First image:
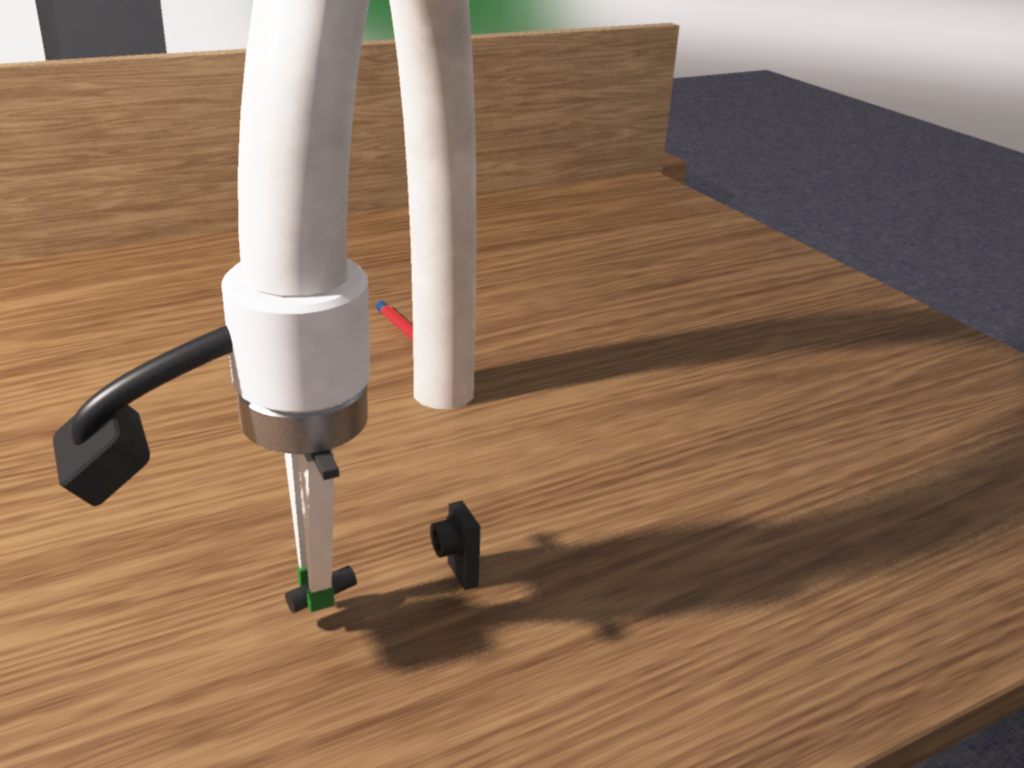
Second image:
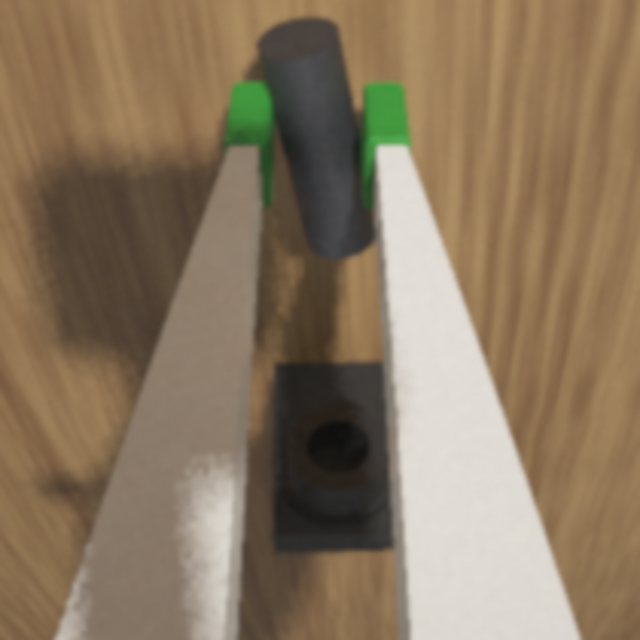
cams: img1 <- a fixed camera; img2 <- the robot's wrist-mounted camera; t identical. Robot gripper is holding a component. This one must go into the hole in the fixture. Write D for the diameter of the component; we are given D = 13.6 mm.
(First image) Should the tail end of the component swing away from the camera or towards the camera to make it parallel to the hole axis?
away

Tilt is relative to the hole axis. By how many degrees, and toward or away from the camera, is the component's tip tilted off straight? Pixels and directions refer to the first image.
6 degrees, away from the camera.

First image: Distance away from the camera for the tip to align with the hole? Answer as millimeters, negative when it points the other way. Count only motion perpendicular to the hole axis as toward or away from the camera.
-7.1

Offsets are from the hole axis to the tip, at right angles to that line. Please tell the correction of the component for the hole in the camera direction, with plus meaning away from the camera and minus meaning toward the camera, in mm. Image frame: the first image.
-7.1 mm

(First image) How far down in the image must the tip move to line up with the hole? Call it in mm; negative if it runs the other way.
-7.9

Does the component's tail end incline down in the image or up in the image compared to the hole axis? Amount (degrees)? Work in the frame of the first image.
9° down

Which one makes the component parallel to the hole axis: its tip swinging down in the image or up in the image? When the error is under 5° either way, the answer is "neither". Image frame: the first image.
down
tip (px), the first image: [351, 575]
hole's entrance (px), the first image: [436, 540]
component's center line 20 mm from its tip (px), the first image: [323, 588]
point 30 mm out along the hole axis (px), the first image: [392, 551]
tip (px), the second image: [342, 234]
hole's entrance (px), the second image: [338, 446]
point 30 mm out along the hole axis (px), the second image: [341, 367]
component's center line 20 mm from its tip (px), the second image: [323, 149]
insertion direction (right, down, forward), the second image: [0.00, 0.79, 0.61]
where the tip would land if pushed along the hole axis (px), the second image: [337, 407]
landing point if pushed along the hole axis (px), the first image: [436, 553]
